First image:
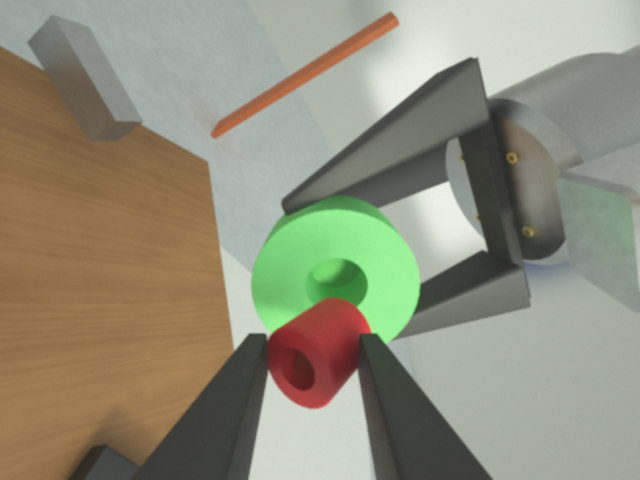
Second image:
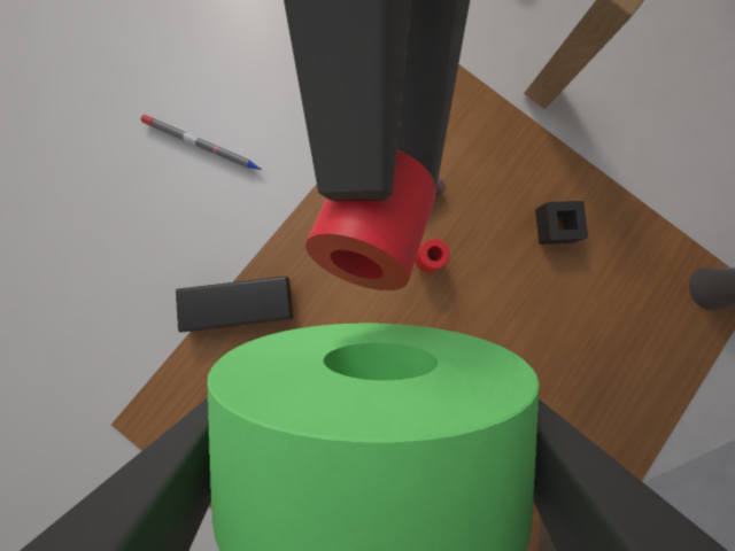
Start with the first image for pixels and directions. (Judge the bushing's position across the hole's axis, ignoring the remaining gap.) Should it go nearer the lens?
Yes
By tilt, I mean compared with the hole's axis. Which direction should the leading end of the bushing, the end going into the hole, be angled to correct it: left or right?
left
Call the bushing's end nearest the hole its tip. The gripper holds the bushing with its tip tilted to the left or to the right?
The tip is tilted to the right.
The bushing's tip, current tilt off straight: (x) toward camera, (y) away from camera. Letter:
y
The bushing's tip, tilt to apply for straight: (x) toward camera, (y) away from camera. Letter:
x
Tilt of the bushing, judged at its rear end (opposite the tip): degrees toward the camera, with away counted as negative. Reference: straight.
10°
